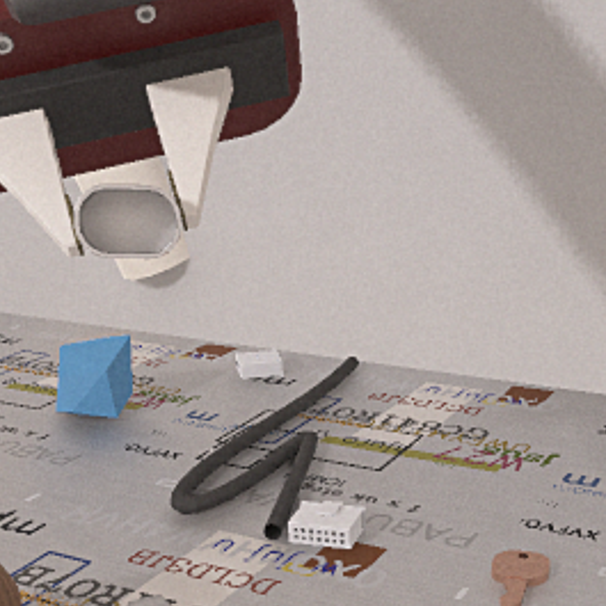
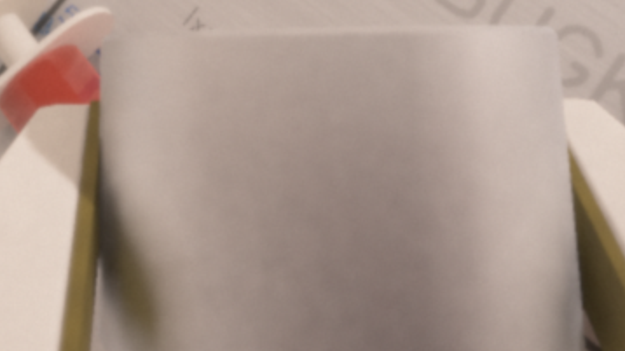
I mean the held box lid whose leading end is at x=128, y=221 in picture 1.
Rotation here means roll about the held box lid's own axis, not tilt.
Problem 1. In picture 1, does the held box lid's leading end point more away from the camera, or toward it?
toward
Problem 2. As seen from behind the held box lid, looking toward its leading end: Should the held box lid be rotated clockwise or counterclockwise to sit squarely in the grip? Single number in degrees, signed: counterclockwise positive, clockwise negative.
-15
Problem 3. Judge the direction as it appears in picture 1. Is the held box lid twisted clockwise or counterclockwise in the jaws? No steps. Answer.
clockwise
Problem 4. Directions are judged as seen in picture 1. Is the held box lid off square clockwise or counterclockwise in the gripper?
clockwise
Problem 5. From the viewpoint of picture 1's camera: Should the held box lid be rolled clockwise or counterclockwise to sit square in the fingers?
counterclockwise
